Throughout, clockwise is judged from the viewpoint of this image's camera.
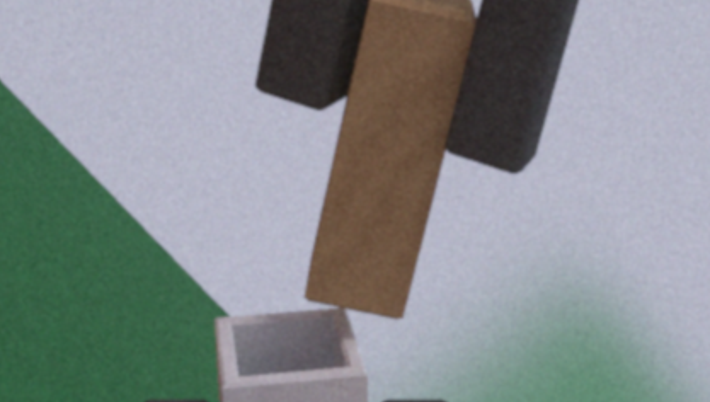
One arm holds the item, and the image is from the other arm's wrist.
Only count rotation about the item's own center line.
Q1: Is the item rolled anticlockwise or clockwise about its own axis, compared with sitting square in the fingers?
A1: Anticlockwise

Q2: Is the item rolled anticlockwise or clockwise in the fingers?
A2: Anticlockwise
